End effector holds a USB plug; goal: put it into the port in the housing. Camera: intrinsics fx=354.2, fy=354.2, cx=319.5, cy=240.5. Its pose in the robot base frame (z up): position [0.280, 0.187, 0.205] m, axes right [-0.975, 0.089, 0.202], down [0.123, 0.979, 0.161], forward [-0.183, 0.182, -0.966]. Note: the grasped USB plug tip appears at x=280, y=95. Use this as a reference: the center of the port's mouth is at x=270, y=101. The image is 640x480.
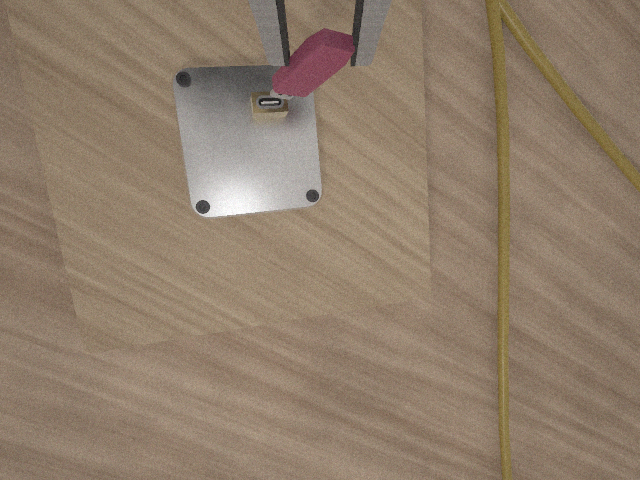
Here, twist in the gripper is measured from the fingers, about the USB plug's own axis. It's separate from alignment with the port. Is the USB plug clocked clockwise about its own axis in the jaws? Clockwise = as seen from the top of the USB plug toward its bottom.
no
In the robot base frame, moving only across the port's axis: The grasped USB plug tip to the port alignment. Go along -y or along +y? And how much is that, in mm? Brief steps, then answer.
Move right ≈ -2.8 mm, along [-1.00, 0.09, 0.00]
Move down in the image ≈ -0.3 mm, along [0.09, 1.00, 0.00]
y: -2.8 × 0.09 + -0.3 × 1.0 = -0.6 mm
=> -y, 0.6 mm
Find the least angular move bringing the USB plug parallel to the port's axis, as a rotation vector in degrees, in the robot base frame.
[-9, 20, 0]
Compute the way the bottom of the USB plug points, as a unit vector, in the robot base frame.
[0.35, 0.15, -0.93]
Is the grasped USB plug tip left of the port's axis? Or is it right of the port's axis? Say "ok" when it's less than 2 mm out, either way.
right
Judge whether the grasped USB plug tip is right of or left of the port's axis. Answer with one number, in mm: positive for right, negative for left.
2.8
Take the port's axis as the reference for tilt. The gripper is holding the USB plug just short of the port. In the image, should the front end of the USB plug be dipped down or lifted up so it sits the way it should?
up
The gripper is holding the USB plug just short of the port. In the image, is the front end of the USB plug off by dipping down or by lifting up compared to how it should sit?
down
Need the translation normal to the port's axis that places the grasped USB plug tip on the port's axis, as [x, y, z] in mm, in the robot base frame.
[2.8, -0.6, 0.0]
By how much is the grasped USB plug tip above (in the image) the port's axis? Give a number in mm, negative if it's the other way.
-0.3
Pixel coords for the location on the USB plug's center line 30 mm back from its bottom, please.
x=326, y=52
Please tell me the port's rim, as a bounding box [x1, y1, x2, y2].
[258, 97, 281, 106]
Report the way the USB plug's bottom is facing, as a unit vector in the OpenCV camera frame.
[-0.51, 0.04, 0.86]
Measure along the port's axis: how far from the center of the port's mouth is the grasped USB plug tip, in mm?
Can't tell exactly when looking along the axis: about 2 to 17 mm. A side view would settle it.
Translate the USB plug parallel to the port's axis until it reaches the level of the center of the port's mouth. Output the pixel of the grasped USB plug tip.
x=277, y=103
